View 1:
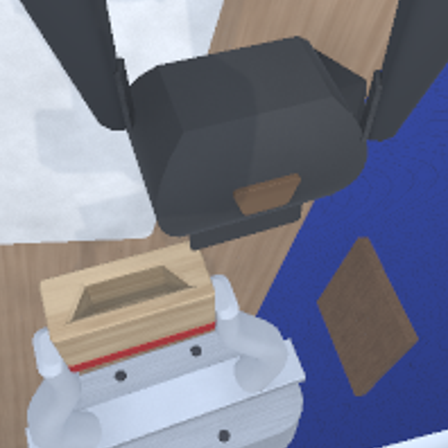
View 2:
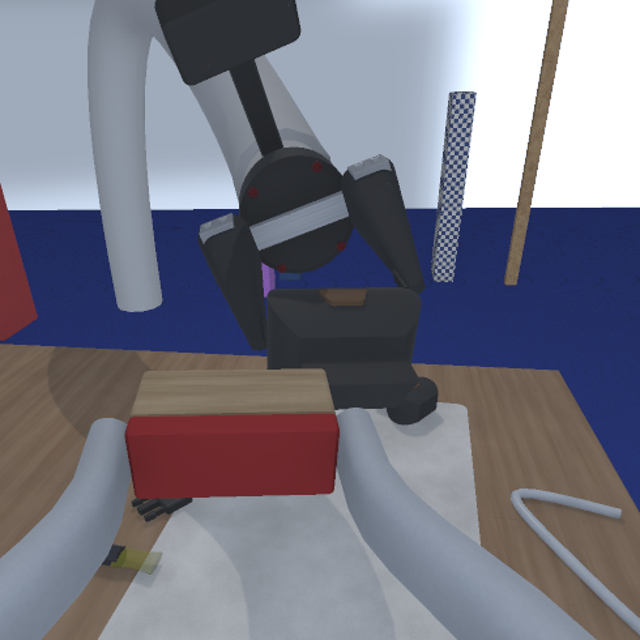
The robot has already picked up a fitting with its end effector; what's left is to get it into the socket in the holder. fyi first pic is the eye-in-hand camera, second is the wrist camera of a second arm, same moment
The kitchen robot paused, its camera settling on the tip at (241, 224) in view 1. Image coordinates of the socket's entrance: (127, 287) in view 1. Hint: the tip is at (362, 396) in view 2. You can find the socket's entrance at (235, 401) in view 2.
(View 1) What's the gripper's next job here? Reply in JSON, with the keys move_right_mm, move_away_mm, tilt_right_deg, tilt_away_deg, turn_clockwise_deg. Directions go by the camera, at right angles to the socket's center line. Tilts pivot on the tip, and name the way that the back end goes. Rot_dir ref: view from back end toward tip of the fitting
{"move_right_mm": -32.0, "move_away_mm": -11.4, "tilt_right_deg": 1, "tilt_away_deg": 0, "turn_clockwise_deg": 0}

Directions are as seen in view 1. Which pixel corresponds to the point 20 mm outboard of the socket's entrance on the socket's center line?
(116, 249)

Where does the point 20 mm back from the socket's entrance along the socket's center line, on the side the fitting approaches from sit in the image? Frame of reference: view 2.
(237, 361)

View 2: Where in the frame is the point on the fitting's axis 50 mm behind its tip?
(332, 317)

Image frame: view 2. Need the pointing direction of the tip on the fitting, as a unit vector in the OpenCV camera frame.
[0.07, 0.53, -0.85]

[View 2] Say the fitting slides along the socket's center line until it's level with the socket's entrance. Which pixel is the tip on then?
(368, 415)

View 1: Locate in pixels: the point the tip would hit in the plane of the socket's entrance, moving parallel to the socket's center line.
(240, 240)
